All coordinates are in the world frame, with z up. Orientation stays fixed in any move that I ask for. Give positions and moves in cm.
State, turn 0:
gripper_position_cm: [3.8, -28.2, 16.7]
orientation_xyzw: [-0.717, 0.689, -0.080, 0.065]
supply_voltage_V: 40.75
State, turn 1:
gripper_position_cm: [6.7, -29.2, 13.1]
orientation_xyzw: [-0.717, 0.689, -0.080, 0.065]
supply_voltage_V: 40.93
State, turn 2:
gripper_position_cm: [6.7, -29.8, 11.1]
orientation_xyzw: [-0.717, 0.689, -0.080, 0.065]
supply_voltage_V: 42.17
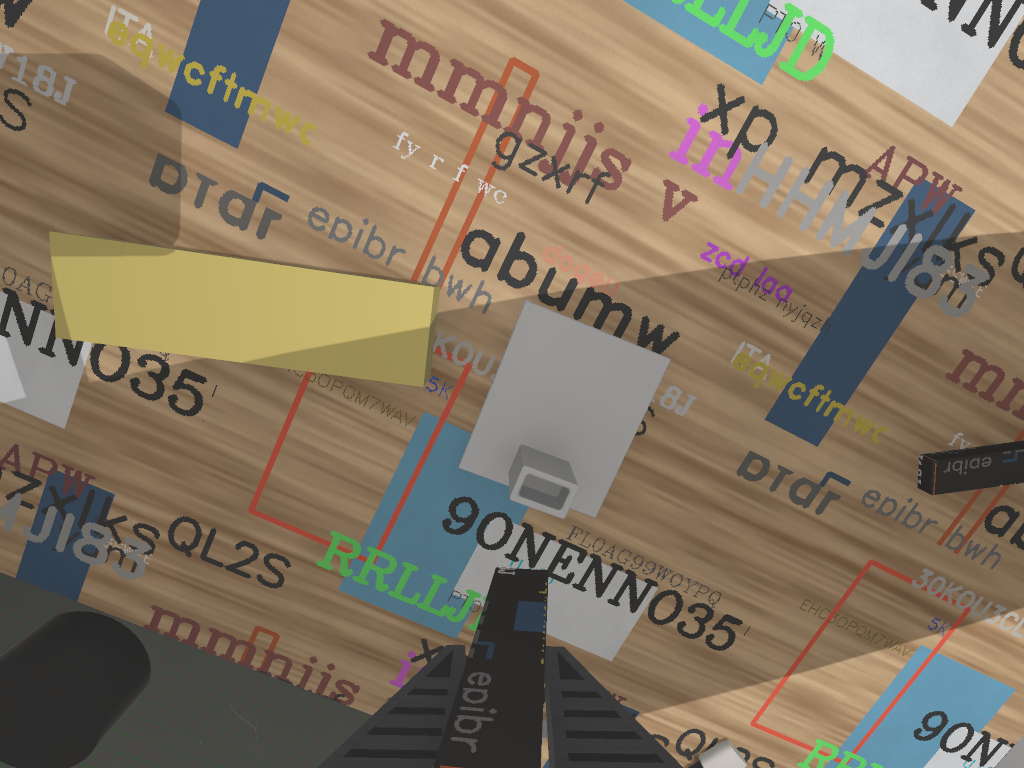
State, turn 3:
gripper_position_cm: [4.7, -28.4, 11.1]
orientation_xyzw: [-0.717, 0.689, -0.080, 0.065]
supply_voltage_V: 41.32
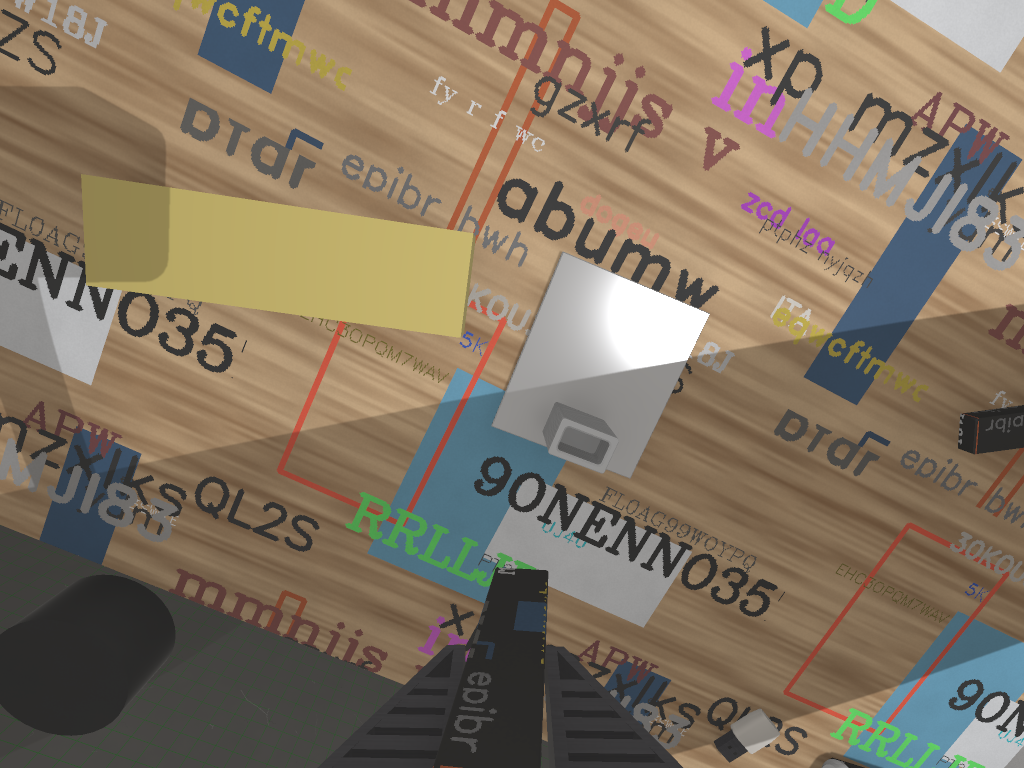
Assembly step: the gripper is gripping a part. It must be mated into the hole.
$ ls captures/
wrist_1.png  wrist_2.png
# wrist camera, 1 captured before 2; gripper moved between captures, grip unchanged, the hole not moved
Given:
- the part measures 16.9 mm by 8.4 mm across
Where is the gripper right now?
[4.7, -28.4, 11.1]
